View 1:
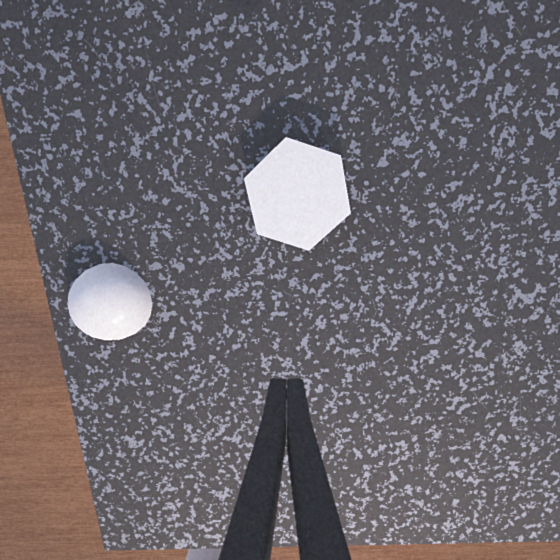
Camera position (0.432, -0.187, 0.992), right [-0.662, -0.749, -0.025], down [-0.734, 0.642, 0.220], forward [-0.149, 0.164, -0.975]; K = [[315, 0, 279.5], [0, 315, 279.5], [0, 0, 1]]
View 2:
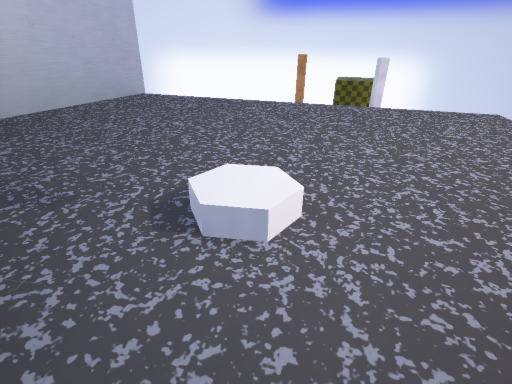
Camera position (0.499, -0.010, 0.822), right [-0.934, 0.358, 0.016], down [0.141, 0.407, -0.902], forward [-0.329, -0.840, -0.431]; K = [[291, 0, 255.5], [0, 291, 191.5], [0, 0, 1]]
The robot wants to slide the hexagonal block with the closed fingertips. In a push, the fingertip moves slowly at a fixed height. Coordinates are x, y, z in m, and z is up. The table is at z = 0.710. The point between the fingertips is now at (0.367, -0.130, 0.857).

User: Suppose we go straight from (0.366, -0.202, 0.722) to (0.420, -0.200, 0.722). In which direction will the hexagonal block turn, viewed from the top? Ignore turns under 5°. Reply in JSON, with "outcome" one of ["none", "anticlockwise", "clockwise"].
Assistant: {"outcome": "none"}
